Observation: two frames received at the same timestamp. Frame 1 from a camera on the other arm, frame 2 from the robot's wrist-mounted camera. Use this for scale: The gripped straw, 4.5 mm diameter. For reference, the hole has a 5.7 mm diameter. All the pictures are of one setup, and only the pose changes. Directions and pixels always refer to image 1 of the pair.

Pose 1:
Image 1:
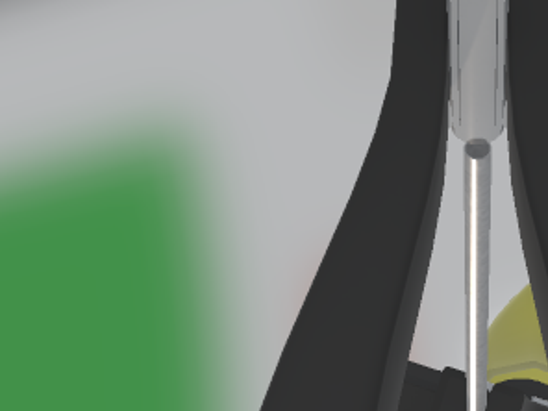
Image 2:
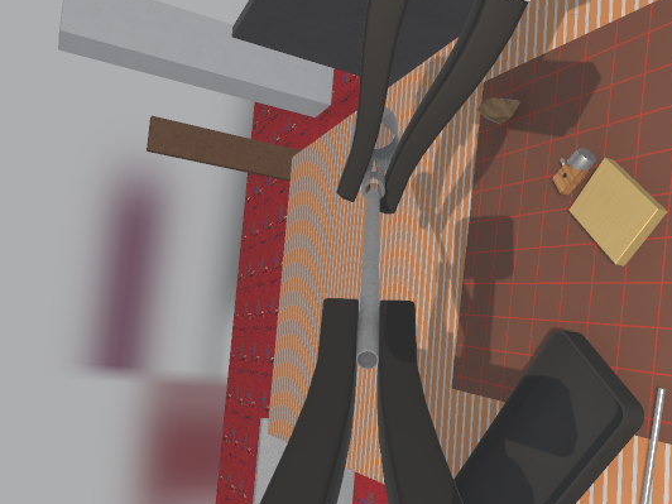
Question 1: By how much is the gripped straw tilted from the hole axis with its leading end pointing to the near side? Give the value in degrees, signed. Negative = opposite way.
0

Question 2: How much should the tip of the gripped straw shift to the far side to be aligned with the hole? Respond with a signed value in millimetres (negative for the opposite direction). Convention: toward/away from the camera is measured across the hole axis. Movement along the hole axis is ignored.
0.0
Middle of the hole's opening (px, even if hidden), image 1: (477, 123)

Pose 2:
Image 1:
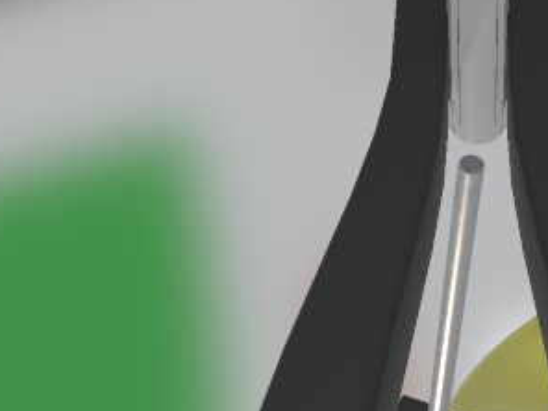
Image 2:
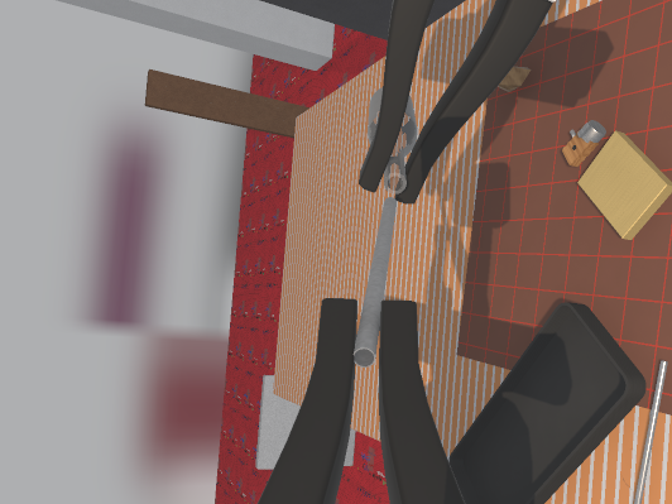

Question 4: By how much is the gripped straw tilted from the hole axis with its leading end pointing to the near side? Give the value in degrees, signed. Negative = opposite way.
-4

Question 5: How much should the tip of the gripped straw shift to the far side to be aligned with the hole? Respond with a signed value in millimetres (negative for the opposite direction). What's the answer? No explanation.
-2.8
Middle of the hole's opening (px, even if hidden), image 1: (477, 123)

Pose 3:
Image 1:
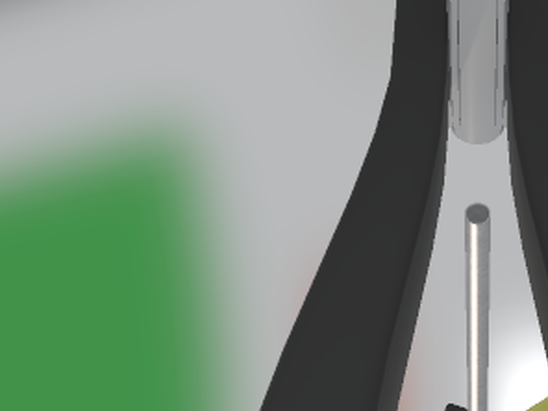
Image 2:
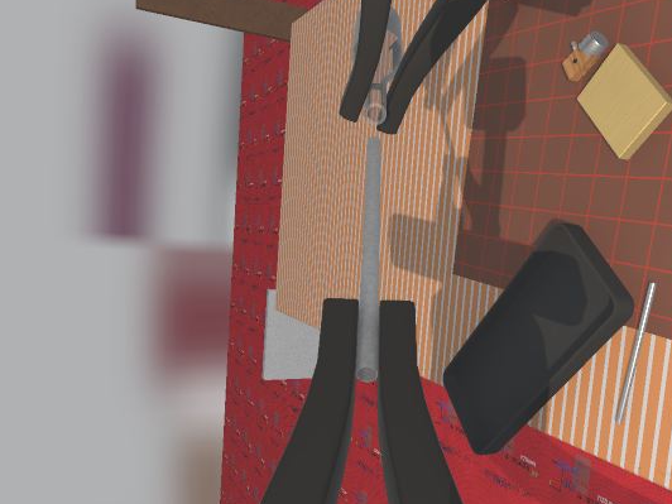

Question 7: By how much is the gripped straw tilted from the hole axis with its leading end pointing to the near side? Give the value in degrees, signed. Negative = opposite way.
0

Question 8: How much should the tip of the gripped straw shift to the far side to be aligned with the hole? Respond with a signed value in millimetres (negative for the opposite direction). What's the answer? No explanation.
0.0
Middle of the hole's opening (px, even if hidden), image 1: (477, 123)

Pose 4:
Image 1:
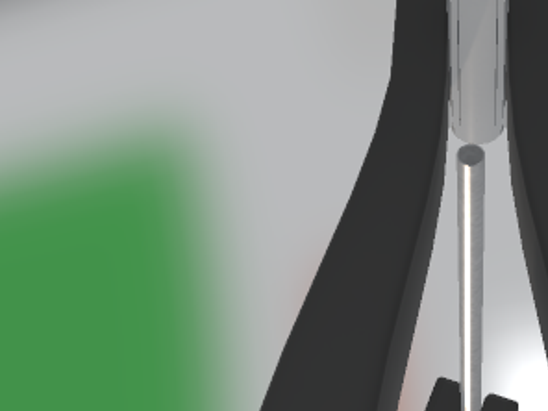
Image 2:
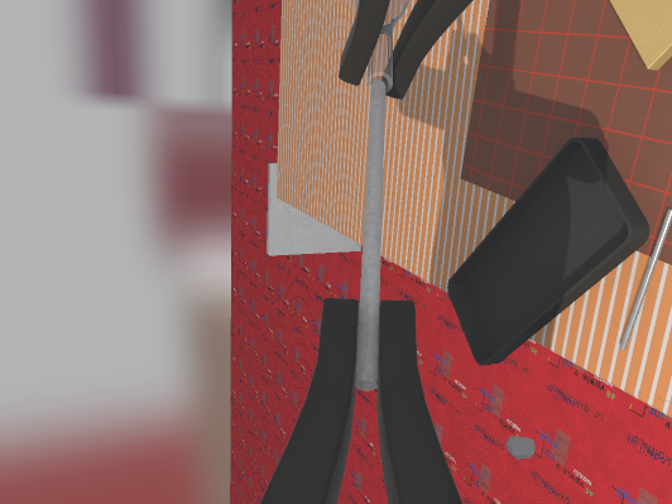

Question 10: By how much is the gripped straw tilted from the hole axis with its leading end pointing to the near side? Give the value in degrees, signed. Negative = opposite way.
0

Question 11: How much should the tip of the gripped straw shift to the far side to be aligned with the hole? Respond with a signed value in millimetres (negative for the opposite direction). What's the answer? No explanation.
+2.0
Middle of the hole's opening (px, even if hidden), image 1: (477, 123)
